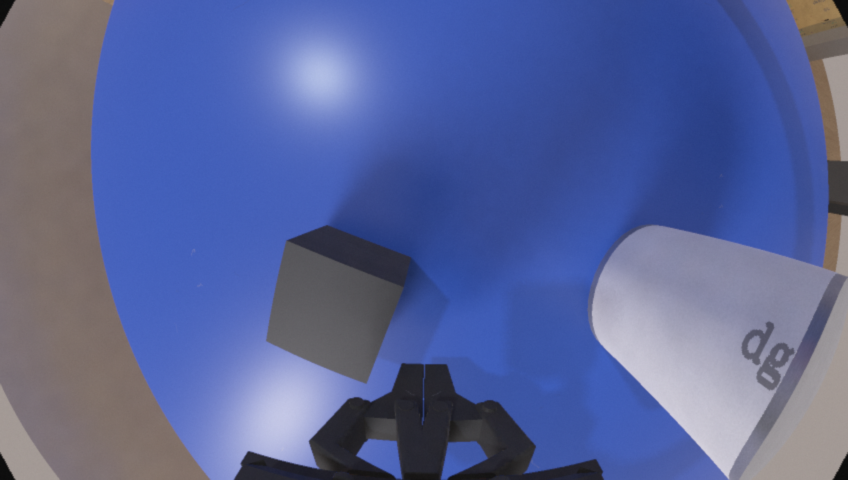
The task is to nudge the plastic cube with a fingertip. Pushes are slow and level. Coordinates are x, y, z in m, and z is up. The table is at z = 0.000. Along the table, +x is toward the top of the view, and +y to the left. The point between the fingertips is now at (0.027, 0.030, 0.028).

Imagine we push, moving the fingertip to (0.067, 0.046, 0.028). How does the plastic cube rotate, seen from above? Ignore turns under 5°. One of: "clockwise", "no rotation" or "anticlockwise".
anticlockwise
